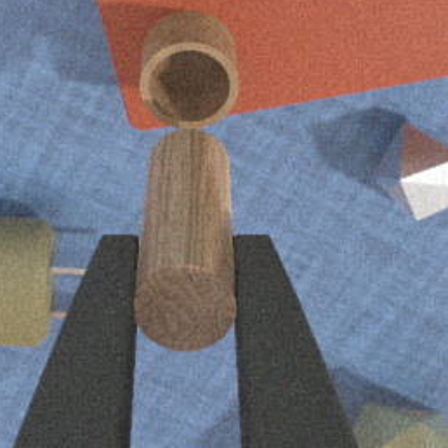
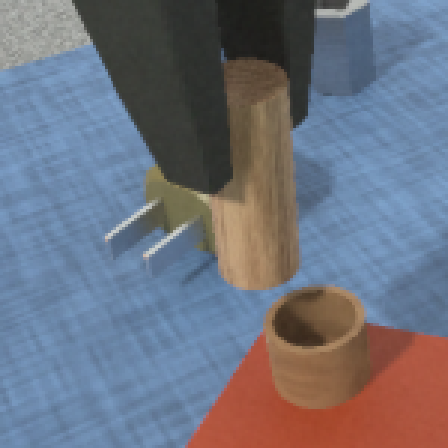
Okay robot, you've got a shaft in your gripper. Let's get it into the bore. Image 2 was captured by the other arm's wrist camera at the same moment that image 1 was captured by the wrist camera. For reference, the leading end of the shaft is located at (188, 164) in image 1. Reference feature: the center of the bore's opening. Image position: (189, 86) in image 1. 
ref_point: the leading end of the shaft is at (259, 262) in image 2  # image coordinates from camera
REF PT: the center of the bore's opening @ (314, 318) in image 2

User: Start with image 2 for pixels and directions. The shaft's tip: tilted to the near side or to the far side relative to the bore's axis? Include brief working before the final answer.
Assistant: If it were straight, the shaft would be seen about 52° from end-on
It's seen about 50° from end-on
Its back end leans 52 - 50 = 2° to the near side, so its tip points to the far side
Final answer: far side
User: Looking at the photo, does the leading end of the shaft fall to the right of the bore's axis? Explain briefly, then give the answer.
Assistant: Tip at (259, 262), bore at (314, 318)
Gap along the axis ≈ 8.6 mm
Pushed straight in, it lands at (266, 298)
Its miss has a component of 44.8 px left
Scale that way ≈ 5.5 px/mm
Offset = 44.8 / 5.5 = 8.1 mm
Final answer: no
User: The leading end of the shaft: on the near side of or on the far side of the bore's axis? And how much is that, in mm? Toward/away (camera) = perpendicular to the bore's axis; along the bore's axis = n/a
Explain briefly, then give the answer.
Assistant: Image 2: tip at (259, 262), bore at (314, 318)
Image 1: tip at (188, 164), bore at (189, 86)
Let g be the gap along the axis, d the offset away from image 2's camera, and s the offset to the right in image 2
s ≈ -8.2 mm
In image 2 it looks 11.4 mm out along the axis: 0.75 g + 0.66 d + 0.02 s = 11.4
In image 1 it looks -0.2 mm across the axis (right is positive): -0.74 d - 0.67 s = -0.2
Solving: g = 8.6 mm, d = 7.7 mm
Final answer: far side, 7.7 mm
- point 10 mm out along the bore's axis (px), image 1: (189, 115)
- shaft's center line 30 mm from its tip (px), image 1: (185, 270)
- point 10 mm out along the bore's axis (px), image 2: (308, 275)
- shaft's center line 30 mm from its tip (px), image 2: (246, 125)
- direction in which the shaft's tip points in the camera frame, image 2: [-0.01, 0.81, 0.59]
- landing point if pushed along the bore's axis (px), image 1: (188, 138)
